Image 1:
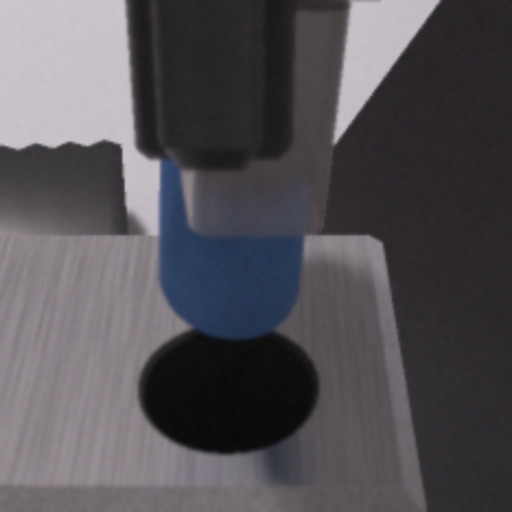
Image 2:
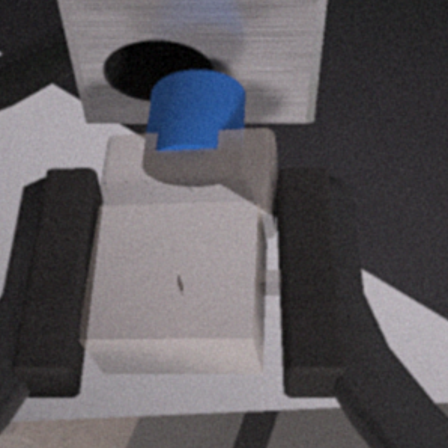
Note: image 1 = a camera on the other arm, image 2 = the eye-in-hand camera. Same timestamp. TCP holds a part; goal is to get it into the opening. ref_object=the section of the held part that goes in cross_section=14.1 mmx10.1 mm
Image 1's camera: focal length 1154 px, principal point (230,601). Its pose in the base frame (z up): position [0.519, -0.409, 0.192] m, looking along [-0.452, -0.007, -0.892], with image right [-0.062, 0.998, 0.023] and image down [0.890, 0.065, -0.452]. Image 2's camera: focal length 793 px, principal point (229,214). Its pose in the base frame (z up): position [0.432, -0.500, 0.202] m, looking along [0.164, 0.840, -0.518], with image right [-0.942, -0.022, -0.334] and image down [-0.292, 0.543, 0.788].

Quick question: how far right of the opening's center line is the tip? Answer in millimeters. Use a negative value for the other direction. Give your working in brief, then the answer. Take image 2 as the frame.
Tip at (198,92), opening at (158,72)
Gap along the axis ≈ 4.3 mm
Pushed straight in, it lands at (199,71)
Its miss has a component of 40.7 px right
Scale that way ≈ 6.63 px/mm
Offset = 40.7 / 6.63 = 6.1 mm
Answer: +6.1
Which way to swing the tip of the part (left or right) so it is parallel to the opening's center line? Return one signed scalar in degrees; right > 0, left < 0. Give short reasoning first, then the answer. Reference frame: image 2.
Tip at (198,92)
30 mm back along its center line: (181,272)
If it were straight, that would be at (192,264)
The difference has a component of 10.3 px left
At about 7.89 px/mm, that's 10.3 / 7.89 = 1.3 mm
Its back end leans asin(1.3 / 30) = 2° that way, so its tip points right
Answer: -2
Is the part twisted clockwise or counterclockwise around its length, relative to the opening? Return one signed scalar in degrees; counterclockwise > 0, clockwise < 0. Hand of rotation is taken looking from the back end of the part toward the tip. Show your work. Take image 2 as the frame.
Across its tip, its midline runs from (155,94) to (243,89)
Matched to the opening, that would run from (154,90) to (243,93)
So it's rolled about 7° counterclockwise
Answer: +7
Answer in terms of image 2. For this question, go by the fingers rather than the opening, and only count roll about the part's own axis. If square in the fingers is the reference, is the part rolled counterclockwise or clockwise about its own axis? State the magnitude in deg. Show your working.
Across its tip, its midline runs from (155,94) to (243,89)
Square in the fingers, that would run from (154,90) to (243,93)
So it's rolled about 8° counterclockwise
Answer: Counterclockwise, 8 deg
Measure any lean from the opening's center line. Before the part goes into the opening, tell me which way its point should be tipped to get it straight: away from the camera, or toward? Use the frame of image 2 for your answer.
Away
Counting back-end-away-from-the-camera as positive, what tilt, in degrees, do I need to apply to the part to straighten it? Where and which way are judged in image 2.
-4 degrees
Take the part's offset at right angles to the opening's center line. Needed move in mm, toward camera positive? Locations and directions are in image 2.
-0.8 mm
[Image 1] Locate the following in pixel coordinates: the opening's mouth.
(228,383)
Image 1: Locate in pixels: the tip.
(227,285)
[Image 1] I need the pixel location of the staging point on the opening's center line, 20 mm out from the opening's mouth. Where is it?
(224,94)
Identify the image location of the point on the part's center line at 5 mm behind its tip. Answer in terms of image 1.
(232,222)
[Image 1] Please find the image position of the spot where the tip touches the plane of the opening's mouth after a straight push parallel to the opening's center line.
(228,338)
